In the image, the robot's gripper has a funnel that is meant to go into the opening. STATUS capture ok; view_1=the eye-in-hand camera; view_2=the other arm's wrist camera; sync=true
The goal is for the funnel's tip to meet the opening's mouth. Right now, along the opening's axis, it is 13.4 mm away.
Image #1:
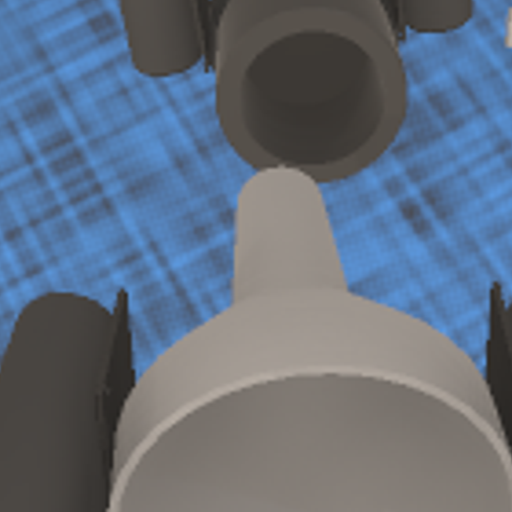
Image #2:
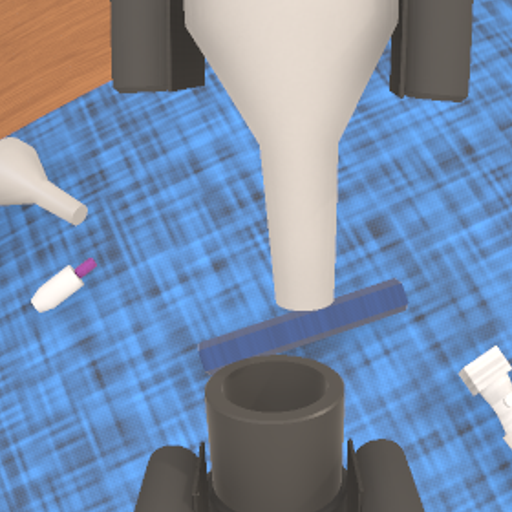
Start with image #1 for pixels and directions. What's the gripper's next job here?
Move the funnel 5.6 mm right and 8.0 mm closer to the camera. Then push it straight in.
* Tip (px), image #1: (279, 205)
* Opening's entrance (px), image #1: (312, 99)
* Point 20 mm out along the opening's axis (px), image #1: (322, 168)
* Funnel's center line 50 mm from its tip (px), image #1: (308, 459)
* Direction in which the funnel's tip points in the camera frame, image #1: [-0.03, -0.37, 0.93]
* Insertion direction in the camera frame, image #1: [-0.02, -0.38, 0.92]
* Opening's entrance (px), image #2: (274, 384)
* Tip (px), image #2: (304, 299)
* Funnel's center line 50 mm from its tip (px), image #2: (292, 20)
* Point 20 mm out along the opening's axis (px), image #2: (271, 280)
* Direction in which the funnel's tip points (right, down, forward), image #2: [0.06, 0.90, 0.44]
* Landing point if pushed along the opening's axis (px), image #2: (305, 364)
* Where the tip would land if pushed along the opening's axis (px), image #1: (276, 157)
